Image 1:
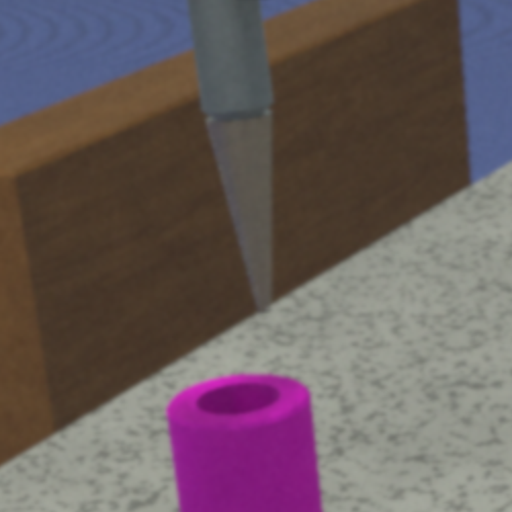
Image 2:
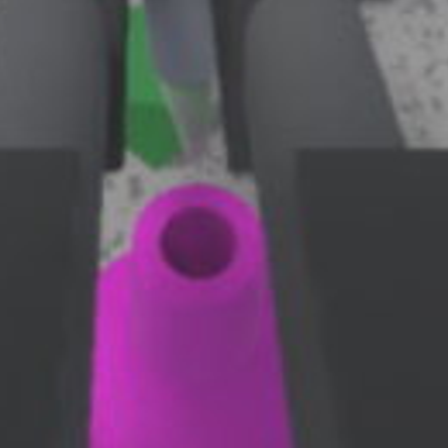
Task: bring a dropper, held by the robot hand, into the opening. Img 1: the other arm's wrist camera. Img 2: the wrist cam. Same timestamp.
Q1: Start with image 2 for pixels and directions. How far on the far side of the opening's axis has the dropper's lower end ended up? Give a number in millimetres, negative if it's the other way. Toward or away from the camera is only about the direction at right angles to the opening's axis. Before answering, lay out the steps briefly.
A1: Image 2: tip at [198, 166], opening at [198, 242]
Image 1: tip at [265, 311], opening at [238, 398]
Let g be the gap along the axis, d the offset away from image 2's camera, and s the offset to the right in image 2
s ≈ -0.3 mm
In image 2 it looks 8.1 mm out along the axis: 0.45 g + 0.9 d = 8.1
In image 1 it looks 8.7 mm out along the axis: 0.93 g + 0.22 d - 0.28 s = 8.7
Solving: g = 8.1 mm, d = 5.0 mm
Answer: +5.0
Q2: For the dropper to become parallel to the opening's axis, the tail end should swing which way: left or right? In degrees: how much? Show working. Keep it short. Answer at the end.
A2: Tip at [198, 166]
20 mm back along its center line: [186, 64]
If it were straight, that would be at [202, 72]
The difference has a component of 16.6 px left
At about 9.69 px/mm, that's 16.6 / 9.69 = 1.7 mm
Its tail end leans asin(1.7 / 20) = 5° that way, so its tip points right
Answer: 5° right
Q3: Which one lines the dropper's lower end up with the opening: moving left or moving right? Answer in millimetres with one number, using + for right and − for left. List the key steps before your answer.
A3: Tip at [198, 166], opening at [198, 242]
Gap along the axis ≈ 8.0 mm
Pushed straight in, it lands at [197, 201]
Its miss has a component of 2.8 px left
Scale that way ≈ 8.86 px/mm
Offset = 2.8 / 8.86 = 0.3 mm
Answer: +0.3
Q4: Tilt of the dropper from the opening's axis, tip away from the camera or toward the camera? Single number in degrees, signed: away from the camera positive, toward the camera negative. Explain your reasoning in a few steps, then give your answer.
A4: Tip at [198, 166]
20 mm back along its center line: [186, 64]
If it were straight, that would be at [202, 72]
The difference has a component of 6.9 px away from the camera
At about 8.39 px/mm, that's 6.9 / 8.39 = 0.8 mm
Its tail end leans asin(0.8 / 20) = 2° that way, so its tip points toward the camera
Answer: -2
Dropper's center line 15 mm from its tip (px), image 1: [246, 169]
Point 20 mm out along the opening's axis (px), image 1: [216, 213]
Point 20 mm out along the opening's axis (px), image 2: [202, 154]
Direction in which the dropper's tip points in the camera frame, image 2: [0.08, 0.68, 0.72]
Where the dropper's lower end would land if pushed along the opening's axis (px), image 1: [273, 383]
